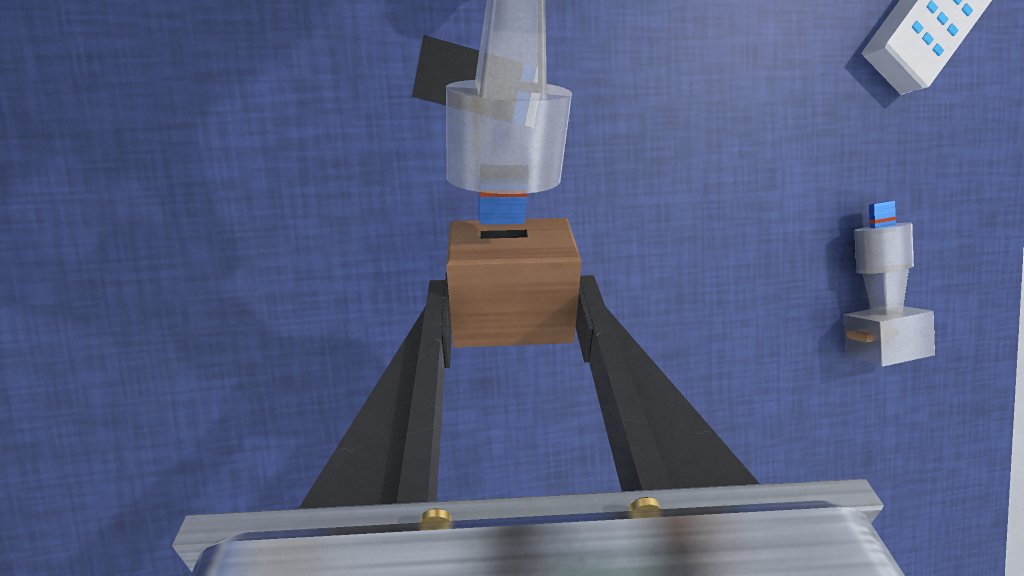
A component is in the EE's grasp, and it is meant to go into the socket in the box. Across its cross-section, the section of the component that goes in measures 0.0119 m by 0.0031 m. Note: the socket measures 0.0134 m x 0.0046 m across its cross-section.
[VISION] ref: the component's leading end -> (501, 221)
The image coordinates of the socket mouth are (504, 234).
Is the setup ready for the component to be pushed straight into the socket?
Not yet. Swing the component's tail end 4° left, pivoting on its tip. Turn it 4° clockwise, as seen from its tail end. Shift the component 1 mm right and 8 mm farther from the camera. Then slide it straight in.

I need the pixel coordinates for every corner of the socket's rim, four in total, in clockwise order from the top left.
(480, 230), (526, 229), (528, 237), (480, 238)

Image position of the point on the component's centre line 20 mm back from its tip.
(506, 147)

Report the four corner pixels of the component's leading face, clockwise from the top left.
(479, 218), (521, 218), (523, 224), (480, 224)

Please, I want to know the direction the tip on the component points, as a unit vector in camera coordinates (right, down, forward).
[-0.07, 0.81, 0.58]

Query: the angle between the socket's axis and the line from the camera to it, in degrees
62

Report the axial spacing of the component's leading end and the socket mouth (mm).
8

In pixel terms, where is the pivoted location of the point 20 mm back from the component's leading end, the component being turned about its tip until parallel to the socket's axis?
(500, 146)

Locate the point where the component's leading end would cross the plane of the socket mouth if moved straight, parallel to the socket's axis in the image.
(501, 248)
